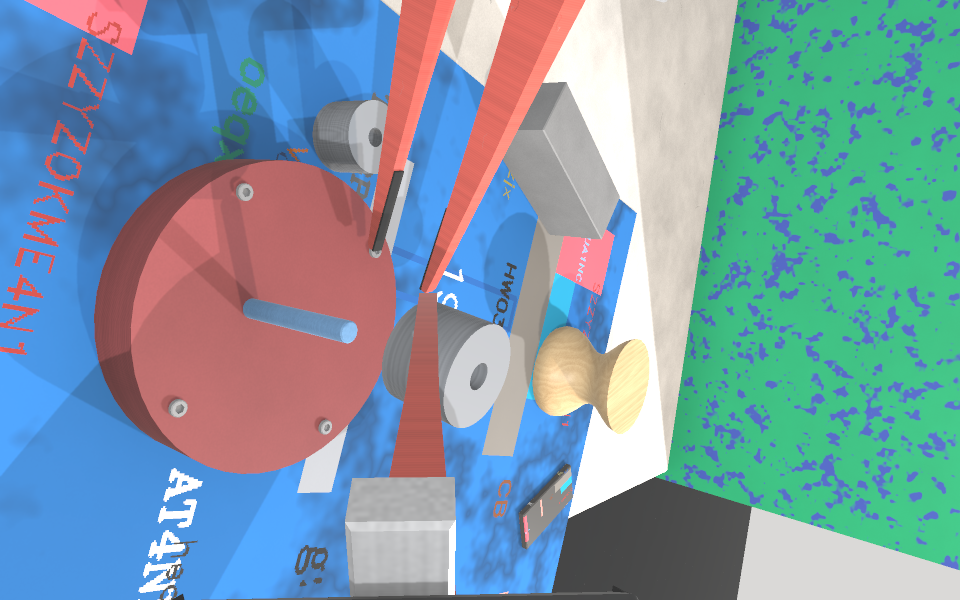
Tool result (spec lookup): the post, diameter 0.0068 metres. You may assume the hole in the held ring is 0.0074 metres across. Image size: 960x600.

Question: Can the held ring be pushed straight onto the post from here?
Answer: No. Tilt the held ring's rear end 8° toward the top of the picture and 4° to the near side, pivoting on its leading end. Shift the held ring 1.3 mm to the far side. Then guide it straight on.
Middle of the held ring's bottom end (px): x=417, y=349
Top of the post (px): x=349, y=332
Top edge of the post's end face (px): x=352, y=322
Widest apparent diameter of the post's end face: 20 px
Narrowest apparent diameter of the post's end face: 15 px
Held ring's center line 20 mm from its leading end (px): x=476, y=375
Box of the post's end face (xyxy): [342, 322, 357, 342]
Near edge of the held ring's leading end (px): x=385, y=342
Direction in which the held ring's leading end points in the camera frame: [-0.80, -0.29, 0.53]
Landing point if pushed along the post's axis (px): x=346, y=332
